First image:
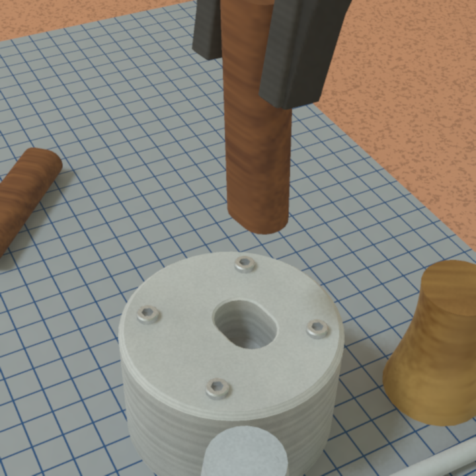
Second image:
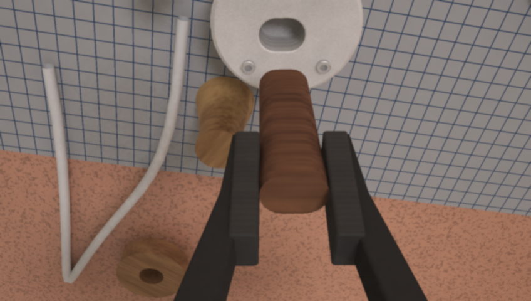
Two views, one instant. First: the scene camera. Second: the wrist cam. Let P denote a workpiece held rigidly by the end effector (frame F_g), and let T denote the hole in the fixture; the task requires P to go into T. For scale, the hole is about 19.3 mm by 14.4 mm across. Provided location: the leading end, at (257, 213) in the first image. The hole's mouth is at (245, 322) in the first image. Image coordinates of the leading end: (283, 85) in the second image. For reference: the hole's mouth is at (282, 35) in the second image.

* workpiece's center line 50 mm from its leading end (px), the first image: (257, 28)
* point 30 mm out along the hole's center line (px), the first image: (249, 241)
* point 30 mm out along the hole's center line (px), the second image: (284, 68)
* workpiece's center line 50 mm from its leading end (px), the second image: (292, 172)
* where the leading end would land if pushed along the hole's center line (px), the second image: (280, 40)
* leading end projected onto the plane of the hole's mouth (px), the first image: (252, 320)
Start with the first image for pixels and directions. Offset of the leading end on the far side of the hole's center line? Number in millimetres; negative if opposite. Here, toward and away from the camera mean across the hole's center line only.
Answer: +0.8
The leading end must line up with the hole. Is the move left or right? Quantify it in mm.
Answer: left, 1.8 mm
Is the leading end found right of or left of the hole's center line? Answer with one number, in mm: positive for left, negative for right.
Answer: -1.8
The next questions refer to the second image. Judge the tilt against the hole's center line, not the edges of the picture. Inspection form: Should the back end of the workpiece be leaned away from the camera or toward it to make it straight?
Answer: The back end should be leaned 2° away from the camera.
